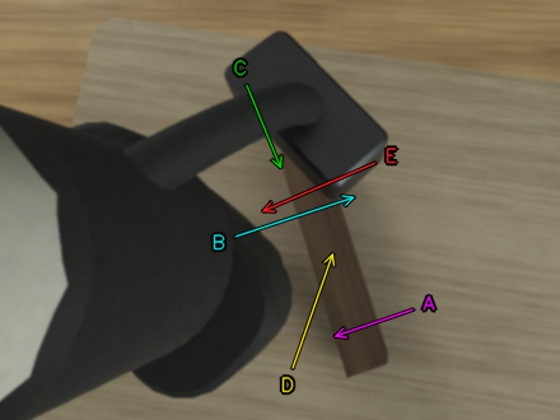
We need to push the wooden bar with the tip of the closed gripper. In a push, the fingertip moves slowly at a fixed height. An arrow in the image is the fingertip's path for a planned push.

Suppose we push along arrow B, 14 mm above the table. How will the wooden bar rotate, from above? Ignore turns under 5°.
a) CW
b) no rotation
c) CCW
a
